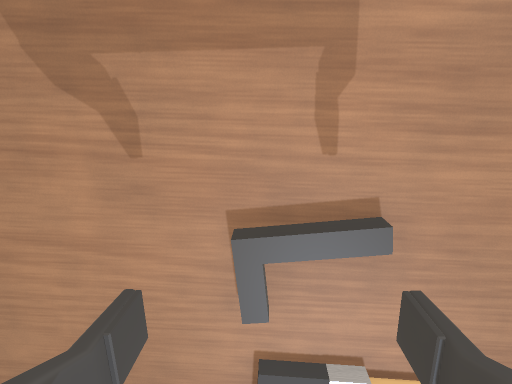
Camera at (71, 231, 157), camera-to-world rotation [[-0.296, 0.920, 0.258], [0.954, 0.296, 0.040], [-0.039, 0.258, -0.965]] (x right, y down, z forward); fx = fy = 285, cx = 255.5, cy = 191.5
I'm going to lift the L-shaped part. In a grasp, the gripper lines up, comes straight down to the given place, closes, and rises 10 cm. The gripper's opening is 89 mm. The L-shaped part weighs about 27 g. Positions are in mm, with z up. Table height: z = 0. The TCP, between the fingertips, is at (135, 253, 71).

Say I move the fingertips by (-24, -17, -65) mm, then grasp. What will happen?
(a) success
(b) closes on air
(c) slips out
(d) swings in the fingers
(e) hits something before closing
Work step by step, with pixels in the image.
Open fingertips: (171, 191) and (334, 189)
Their height above the table: 6 mm
Way in: clear.
Between the pads: nothing. They close 11 mm to the side of it.
Answer: b

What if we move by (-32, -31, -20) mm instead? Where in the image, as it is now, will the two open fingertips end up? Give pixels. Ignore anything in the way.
(107, 192) and (335, 189)

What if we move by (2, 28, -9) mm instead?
(222, 321) and (454, 324)

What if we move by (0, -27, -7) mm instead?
(84, 281) and (321, 282)

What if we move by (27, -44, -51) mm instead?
(96, 268) and (257, 269)

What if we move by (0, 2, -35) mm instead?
(179, 265) and (368, 265)
